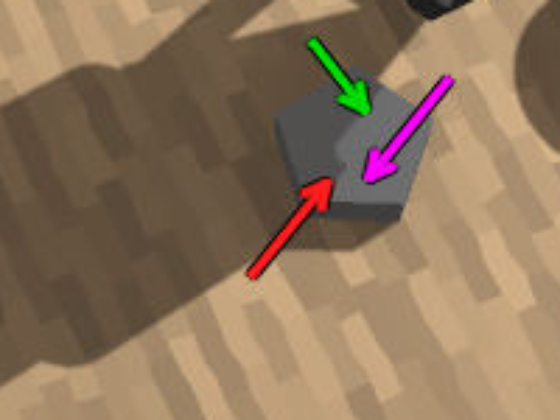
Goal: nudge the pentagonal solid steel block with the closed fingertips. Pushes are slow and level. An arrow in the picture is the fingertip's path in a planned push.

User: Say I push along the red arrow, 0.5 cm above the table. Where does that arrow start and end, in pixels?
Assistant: From (252, 274) to (327, 183)

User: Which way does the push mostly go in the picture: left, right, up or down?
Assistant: up

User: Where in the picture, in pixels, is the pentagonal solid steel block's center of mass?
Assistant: (352, 149)

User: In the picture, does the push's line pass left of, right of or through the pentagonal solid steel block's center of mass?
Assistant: Through it

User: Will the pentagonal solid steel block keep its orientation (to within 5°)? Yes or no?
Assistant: Yes
